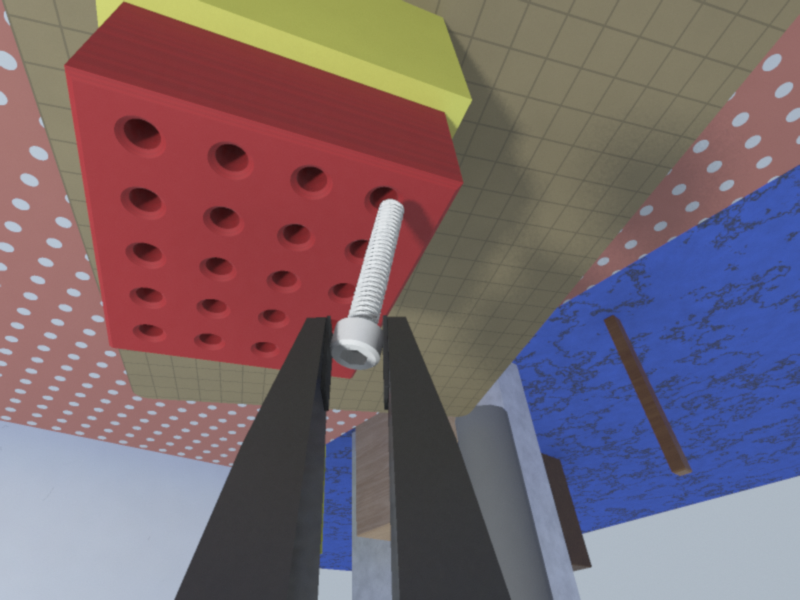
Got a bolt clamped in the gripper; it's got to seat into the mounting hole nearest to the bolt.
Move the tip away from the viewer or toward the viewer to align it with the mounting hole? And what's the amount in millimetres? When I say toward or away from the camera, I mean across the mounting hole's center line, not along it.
away, 3.7 mm
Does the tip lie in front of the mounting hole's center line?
yes
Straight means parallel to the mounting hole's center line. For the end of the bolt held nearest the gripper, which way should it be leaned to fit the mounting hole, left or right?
right
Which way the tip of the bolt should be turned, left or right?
It should be turned to the left.
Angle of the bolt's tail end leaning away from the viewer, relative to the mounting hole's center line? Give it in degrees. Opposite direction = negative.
-1
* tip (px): (391, 208)
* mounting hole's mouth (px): (384, 202)
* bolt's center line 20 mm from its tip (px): (376, 268)
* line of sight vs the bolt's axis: 40°
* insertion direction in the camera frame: [-0.07, -0.76, 0.64]
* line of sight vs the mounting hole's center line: 38°
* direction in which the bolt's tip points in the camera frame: [0.15, -0.76, 0.64]
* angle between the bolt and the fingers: 11°
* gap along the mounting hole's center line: 7.6 mm
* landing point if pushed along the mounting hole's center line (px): (390, 189)
